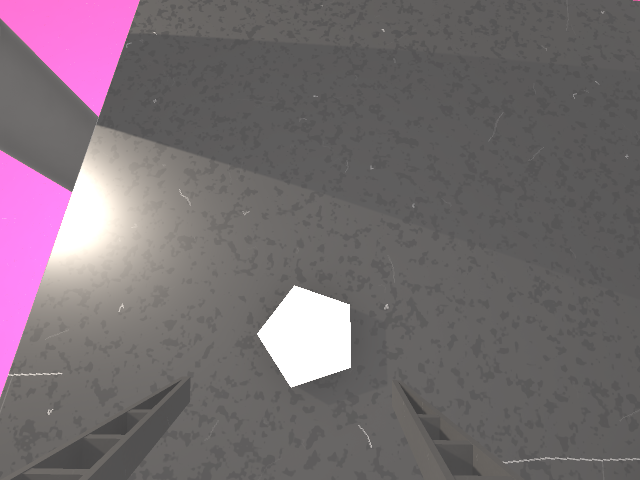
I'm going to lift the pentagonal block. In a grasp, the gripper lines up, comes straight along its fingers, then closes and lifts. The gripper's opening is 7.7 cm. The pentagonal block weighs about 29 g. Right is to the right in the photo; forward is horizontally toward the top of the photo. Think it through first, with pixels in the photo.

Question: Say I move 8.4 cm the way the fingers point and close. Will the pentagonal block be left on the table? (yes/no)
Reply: Open fingertips: (240, 332) and (363, 335)
Their height above the table: 0.6 cm
Way in: clear.
The fingers overlap it by 1.0 cm from their tips.
Width at the pads: 5.5 cm
Once gripped, the pads press on it head-on.
Weight: about 29 g
Center of mass: (308, 334)
The pads can hold that.
Answer: no
